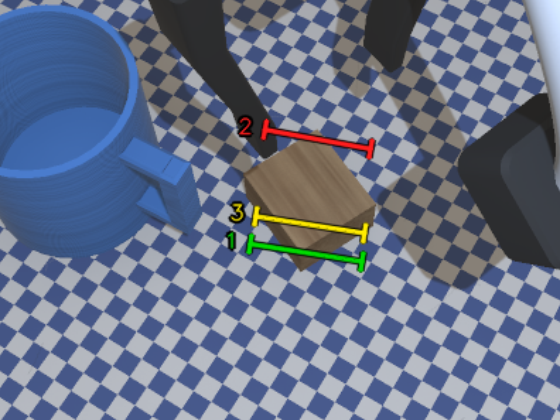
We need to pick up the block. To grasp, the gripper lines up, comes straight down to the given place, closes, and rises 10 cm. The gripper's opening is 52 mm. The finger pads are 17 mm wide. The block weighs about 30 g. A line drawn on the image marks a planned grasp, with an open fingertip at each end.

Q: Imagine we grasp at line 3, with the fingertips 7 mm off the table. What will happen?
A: A finger hits the block on the way in.
